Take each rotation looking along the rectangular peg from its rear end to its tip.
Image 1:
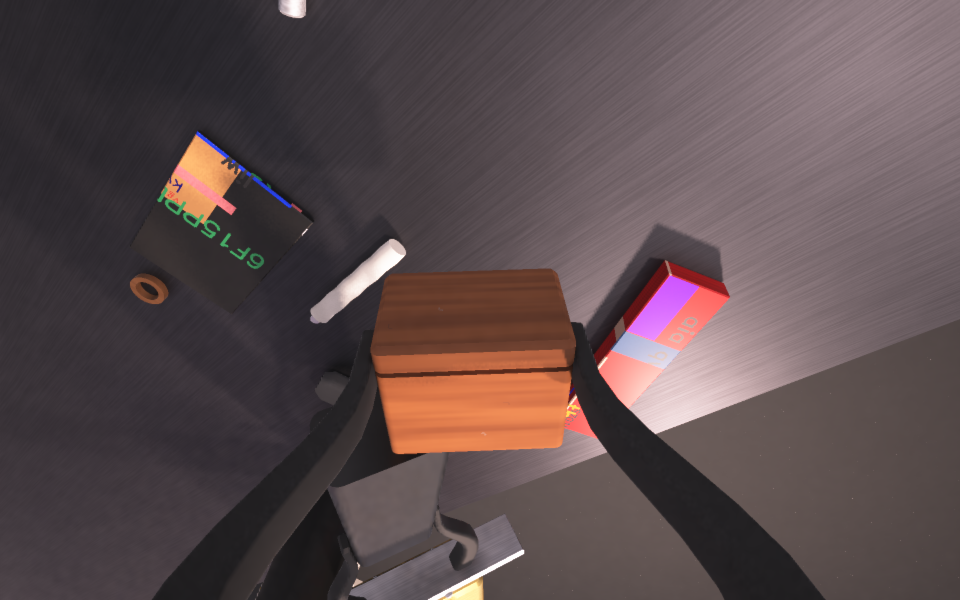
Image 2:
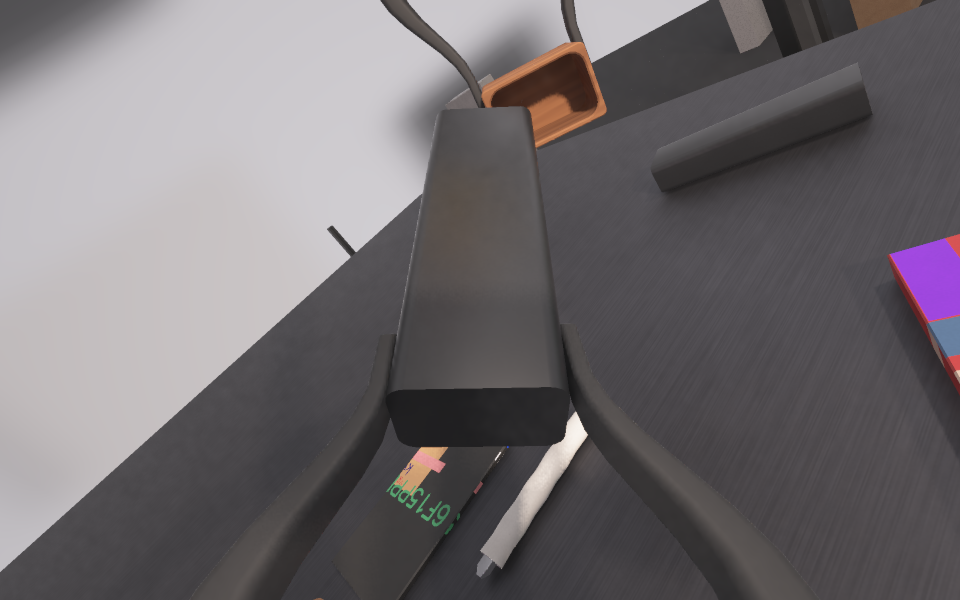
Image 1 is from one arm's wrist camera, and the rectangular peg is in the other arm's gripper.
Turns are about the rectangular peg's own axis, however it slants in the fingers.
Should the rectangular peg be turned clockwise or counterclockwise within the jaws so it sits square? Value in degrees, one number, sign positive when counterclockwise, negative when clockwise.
-1
